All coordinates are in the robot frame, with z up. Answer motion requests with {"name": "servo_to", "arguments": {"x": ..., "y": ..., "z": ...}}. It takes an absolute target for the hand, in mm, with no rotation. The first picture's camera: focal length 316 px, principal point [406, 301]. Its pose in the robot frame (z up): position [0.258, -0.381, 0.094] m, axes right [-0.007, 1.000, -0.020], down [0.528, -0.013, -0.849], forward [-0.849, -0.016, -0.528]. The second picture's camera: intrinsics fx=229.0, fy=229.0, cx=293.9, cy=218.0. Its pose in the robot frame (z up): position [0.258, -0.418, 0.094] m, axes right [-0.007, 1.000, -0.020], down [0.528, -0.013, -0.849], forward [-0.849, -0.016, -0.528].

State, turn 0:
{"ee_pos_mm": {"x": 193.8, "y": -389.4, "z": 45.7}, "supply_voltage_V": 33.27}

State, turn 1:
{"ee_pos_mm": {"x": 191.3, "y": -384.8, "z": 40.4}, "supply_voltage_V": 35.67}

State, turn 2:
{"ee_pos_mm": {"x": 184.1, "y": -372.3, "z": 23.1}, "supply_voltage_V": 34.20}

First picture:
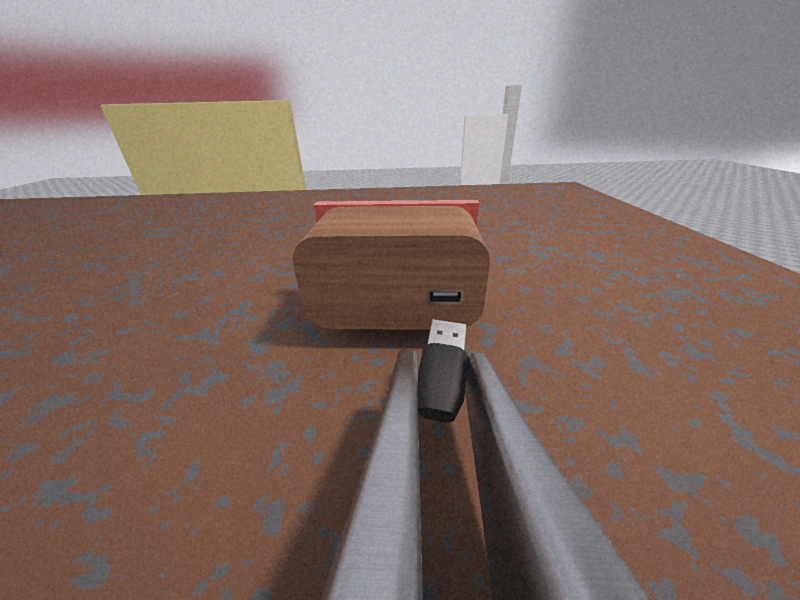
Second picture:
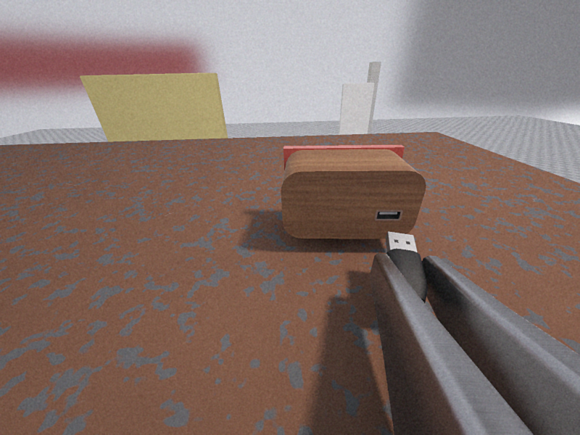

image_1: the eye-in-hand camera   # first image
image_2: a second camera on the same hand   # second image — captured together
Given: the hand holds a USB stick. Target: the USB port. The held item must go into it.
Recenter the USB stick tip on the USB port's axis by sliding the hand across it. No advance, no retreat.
{"name": "servo_to", "arguments": {"x": 184.1, "y": -372.2, "z": 24.4}}

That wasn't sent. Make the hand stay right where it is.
{"name": "servo_to", "arguments": {"x": 184.1, "y": -372.3, "z": 23.1}}

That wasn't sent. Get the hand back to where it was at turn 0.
{"name": "servo_to", "arguments": {"x": 193.8, "y": -389.4, "z": 45.7}}
